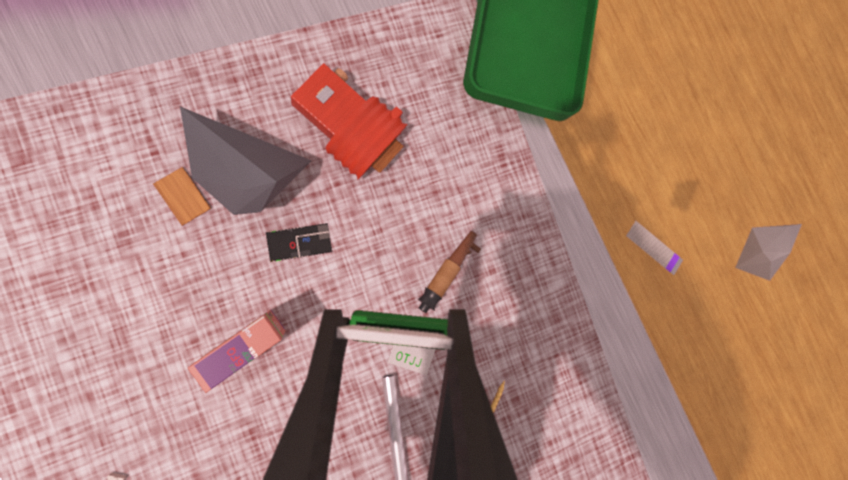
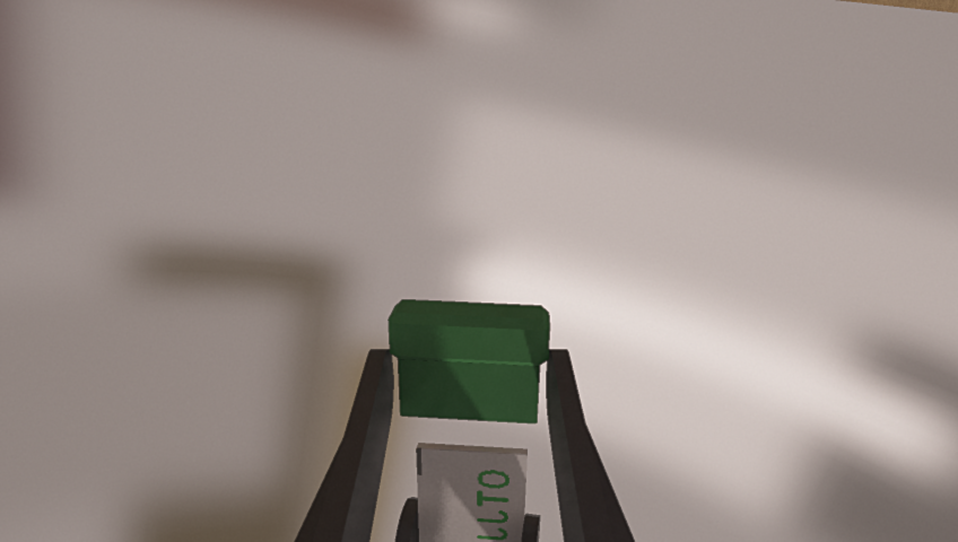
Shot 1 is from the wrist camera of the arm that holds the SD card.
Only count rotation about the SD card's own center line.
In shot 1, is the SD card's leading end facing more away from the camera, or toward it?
away

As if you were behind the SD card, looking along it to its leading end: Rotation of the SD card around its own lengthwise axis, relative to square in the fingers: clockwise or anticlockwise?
clockwise

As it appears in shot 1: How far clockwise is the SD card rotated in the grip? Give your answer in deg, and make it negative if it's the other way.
5.9

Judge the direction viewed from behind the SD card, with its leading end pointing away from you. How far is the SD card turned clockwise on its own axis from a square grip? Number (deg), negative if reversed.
5.9

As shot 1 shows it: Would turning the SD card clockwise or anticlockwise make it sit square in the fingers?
anticlockwise
